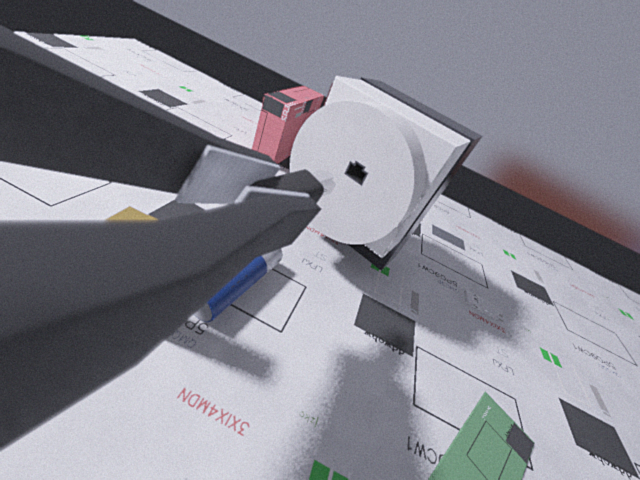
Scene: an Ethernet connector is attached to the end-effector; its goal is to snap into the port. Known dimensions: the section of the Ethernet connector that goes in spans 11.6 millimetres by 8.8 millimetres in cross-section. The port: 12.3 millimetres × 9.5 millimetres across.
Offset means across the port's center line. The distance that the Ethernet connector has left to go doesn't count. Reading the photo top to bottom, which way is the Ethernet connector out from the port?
Toward the top

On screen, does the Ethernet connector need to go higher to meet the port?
No

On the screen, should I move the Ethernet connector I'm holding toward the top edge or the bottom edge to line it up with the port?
bottom

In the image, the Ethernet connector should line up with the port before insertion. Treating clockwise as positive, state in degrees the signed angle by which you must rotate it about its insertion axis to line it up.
-9°

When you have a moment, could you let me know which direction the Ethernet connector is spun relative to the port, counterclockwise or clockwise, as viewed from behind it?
Clockwise

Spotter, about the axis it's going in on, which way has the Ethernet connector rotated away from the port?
Clockwise
